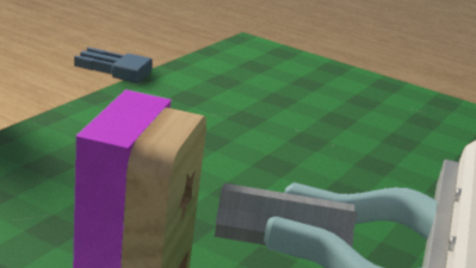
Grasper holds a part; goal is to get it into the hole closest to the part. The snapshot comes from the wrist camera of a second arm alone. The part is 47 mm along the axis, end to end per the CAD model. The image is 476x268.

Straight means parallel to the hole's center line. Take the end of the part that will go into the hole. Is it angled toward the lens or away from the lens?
Toward the lens
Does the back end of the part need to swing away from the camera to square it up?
No
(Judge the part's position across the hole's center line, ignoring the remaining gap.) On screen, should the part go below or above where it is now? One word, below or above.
above
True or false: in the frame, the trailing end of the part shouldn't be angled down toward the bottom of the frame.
False
